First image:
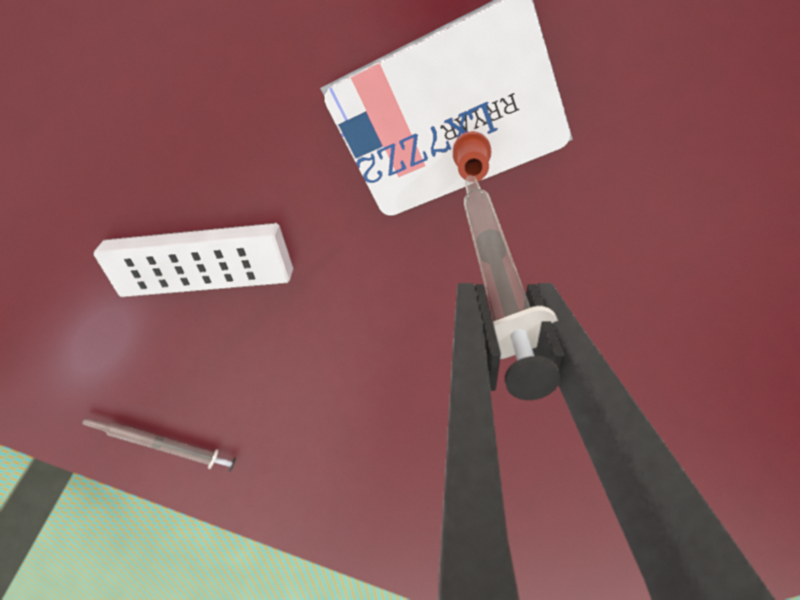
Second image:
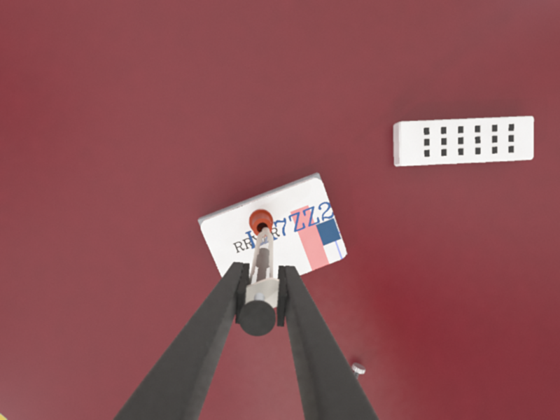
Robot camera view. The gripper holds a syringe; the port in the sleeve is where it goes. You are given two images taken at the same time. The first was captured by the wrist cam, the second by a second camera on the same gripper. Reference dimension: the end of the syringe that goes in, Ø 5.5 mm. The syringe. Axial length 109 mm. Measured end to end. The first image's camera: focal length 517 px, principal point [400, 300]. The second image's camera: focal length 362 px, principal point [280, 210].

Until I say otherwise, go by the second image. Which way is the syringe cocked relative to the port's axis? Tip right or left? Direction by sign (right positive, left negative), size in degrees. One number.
5

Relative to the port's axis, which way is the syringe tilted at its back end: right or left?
Left

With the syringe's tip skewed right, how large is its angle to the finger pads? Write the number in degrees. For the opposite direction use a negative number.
0

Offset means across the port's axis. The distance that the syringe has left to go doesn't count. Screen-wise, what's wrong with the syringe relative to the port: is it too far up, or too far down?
It's too far up on the screen.

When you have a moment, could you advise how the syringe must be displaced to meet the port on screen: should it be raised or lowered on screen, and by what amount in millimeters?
Lowered, 1 mm

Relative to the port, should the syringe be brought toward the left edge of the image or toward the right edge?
It should be brought toward the left edge.

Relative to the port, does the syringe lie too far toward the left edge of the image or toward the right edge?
It lies too far toward the right edge.
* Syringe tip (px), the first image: [470, 181]
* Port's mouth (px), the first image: [473, 167]
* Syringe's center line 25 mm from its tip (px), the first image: [479, 208]
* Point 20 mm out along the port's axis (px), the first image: [475, 186]
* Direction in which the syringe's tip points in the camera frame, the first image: [0.00, -0.56, 0.83]
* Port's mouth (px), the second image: [262, 227]
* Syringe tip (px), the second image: [265, 230]
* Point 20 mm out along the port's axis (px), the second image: [264, 236]
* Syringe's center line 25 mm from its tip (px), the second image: [264, 242]
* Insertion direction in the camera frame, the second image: [-0.10, -0.19, 0.98]
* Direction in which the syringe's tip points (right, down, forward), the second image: [-0.02, -0.18, 0.98]
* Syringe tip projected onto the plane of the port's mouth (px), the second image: [264, 226]
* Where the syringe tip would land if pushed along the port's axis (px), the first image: [469, 170]
